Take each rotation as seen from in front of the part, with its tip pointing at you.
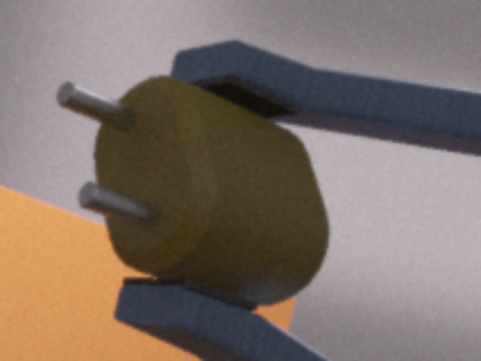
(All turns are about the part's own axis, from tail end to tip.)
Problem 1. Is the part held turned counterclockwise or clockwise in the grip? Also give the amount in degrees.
30° counterclockwise
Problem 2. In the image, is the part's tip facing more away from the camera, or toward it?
Toward
